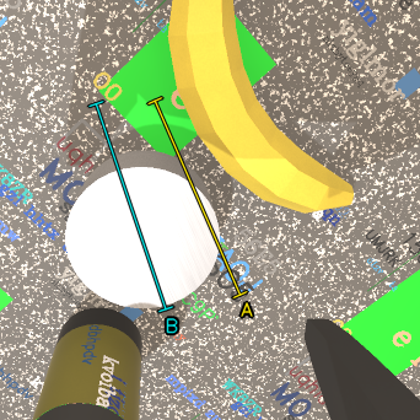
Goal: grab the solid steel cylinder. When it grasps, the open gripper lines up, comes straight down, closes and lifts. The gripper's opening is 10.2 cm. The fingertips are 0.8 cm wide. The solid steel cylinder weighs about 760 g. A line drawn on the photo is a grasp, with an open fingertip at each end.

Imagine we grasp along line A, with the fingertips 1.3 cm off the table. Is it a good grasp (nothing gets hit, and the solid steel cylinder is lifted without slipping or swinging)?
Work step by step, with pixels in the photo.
Open fingertips: (155, 100) and (240, 294)
Way in: clear.
The fingers overlap it by 1.5 cm from their tips.
They meet a corner or a slope.
That's too steep for friction to hold.
Answer: No
